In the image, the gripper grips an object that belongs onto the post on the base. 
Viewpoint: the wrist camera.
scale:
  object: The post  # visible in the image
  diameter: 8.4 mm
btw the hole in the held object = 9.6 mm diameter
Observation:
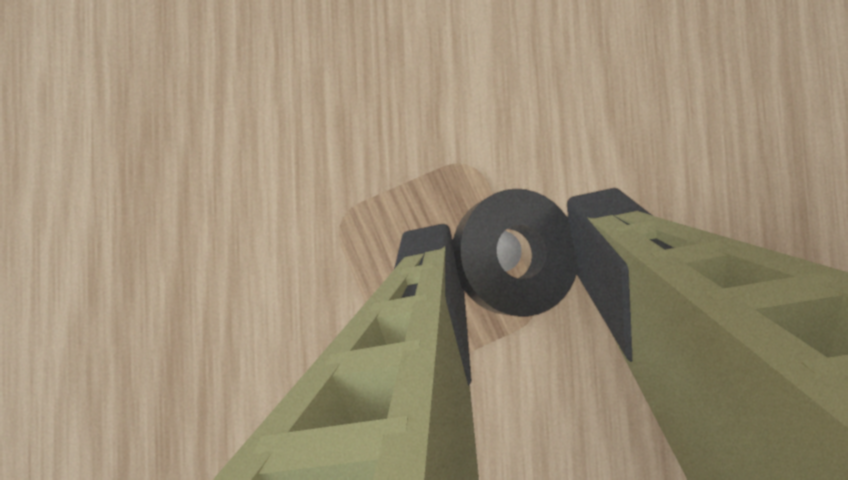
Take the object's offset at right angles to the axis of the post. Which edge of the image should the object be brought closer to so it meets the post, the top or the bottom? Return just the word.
top
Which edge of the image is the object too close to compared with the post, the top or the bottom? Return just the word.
bottom
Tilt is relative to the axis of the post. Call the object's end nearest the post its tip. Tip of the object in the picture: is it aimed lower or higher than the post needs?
lower
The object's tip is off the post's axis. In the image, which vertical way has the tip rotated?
Down
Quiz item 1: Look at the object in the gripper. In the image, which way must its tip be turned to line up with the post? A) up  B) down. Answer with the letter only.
A
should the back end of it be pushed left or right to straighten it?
left
